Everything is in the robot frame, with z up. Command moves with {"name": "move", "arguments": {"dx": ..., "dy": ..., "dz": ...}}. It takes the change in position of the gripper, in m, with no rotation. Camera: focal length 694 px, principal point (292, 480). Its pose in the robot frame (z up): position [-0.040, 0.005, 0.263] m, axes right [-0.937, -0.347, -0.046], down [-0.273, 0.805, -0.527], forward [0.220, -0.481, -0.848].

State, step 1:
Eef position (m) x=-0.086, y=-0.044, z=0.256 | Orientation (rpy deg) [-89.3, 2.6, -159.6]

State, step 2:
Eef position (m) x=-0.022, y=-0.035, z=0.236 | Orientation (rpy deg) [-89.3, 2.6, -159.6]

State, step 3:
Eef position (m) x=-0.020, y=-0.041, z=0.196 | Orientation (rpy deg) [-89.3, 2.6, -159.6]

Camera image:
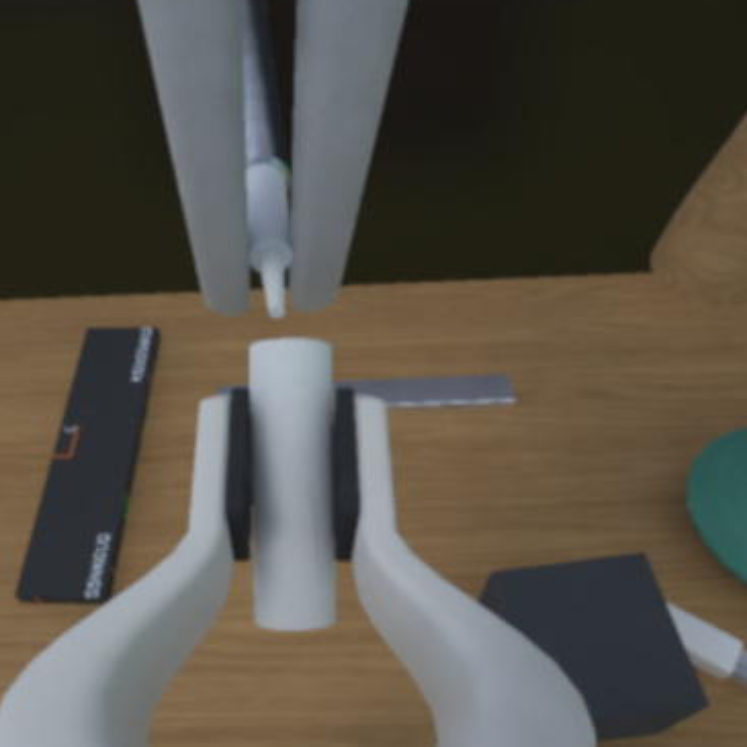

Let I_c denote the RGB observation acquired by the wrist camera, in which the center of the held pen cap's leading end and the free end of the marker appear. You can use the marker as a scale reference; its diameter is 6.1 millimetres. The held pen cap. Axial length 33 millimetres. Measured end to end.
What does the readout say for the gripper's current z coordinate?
0.196 m
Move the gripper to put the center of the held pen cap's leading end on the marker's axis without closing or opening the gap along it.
{"name": "move", "arguments": {"dx": 0.001, "dy": 0.001, "dz": 0.003}}
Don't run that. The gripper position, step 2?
x=-0.022, y=-0.035, z=0.236
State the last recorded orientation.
[-89.3, 2.6, -159.6]
